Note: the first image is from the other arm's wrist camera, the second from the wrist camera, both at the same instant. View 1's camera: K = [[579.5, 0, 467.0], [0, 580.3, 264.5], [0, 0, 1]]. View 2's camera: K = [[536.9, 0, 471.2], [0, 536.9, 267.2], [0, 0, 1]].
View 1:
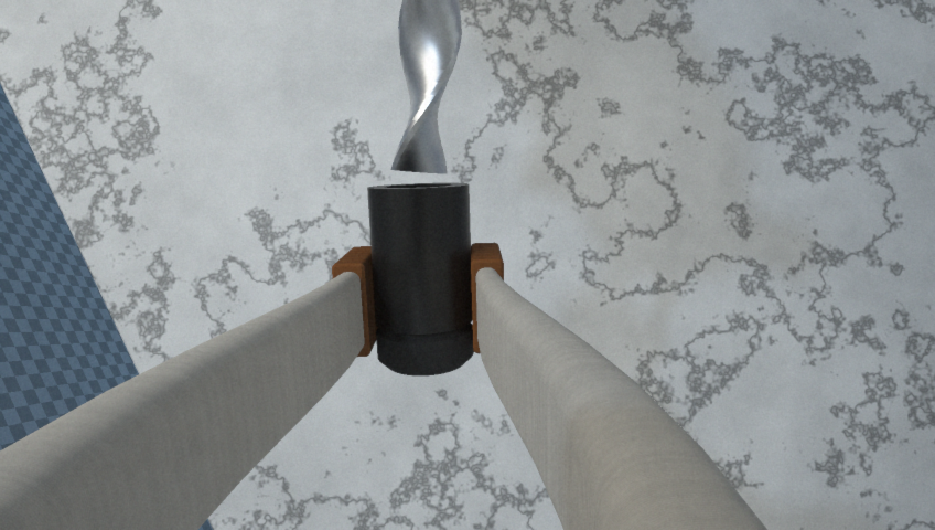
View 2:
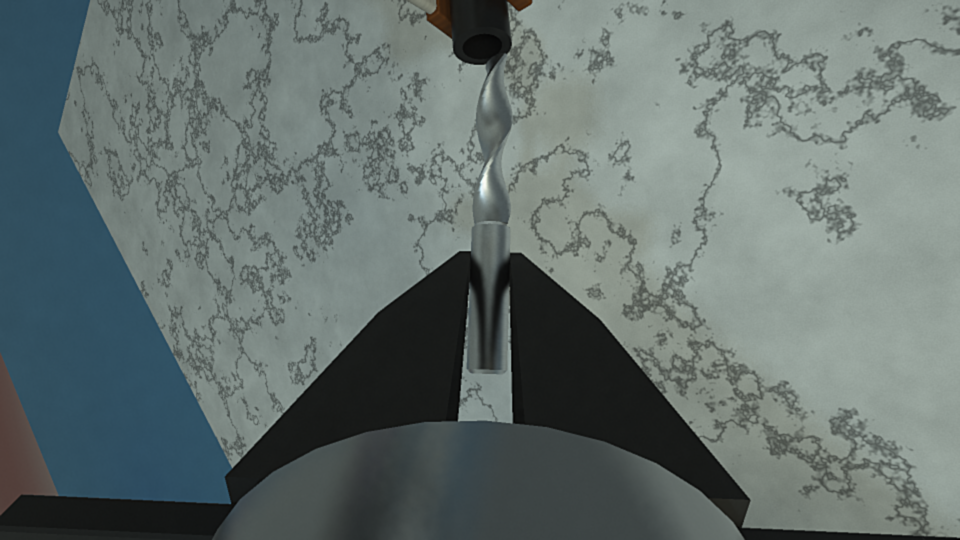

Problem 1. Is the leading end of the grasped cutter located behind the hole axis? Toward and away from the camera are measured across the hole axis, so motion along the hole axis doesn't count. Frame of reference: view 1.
yes

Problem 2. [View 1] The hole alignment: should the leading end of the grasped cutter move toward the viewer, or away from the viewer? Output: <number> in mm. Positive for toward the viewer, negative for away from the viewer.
+7.2

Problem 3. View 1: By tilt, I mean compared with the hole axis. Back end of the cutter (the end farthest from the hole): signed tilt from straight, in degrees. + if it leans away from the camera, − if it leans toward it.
-2°

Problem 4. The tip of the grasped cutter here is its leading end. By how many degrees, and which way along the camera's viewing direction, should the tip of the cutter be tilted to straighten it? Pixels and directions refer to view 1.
2° toward the camera

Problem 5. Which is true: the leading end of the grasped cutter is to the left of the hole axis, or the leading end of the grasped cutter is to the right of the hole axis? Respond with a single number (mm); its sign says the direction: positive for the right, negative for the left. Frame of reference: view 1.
+0.3

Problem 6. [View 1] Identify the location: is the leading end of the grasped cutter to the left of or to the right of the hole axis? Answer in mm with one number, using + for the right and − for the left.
+0.3

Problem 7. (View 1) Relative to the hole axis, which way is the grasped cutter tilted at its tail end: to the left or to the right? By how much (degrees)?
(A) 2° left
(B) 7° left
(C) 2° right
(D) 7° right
D
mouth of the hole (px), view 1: (418, 185)
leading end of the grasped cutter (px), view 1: (419, 171)
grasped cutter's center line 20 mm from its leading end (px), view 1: (427, 72)
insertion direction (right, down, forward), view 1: [0.03, 0.98, 0.18]
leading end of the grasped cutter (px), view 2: (496, 62)
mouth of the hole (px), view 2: (482, 46)
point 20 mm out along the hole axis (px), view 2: (487, 99)
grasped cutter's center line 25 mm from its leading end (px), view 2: (494, 129)
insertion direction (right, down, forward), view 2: [-0.07, -0.97, 0.24]
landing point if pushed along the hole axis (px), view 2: (495, 56)
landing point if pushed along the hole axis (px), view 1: (420, 183)
